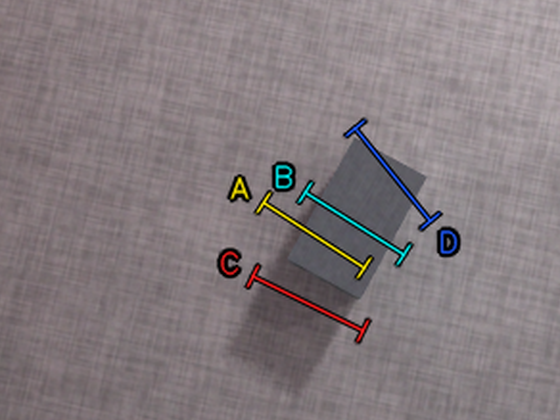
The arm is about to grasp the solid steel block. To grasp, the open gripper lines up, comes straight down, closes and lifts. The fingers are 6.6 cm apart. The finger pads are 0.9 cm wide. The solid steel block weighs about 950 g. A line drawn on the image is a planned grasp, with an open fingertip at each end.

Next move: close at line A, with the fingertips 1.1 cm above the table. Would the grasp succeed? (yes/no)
no
